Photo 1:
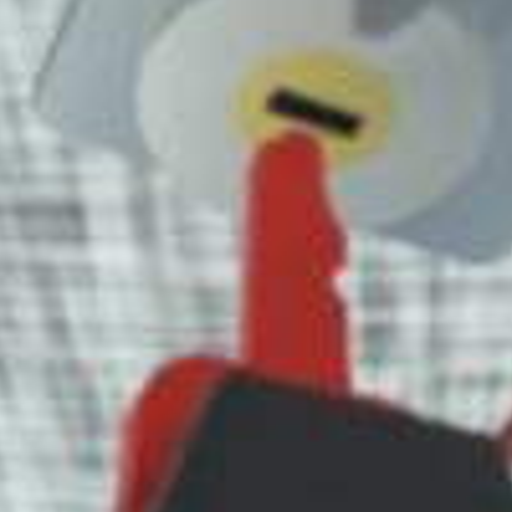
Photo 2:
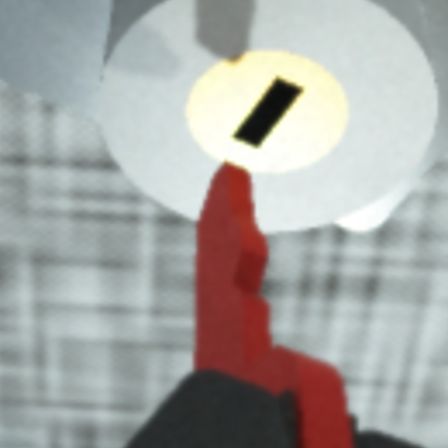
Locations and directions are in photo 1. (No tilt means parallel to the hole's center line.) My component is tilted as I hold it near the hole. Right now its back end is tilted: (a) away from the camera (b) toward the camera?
a

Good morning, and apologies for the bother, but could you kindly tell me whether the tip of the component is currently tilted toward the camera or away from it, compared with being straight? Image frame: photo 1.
Toward

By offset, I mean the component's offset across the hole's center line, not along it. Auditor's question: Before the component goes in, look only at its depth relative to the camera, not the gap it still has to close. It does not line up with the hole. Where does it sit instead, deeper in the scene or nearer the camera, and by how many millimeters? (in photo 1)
Nearer the camera, 3 mm

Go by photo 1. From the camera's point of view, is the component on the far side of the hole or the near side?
The near side

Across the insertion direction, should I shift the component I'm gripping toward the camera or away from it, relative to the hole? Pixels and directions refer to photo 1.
I should shift it away from the camera.

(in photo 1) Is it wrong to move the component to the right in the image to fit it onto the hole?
No

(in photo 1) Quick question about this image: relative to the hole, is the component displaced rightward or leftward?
It's displaced leftward.

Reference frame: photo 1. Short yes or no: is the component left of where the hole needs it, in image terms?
Yes
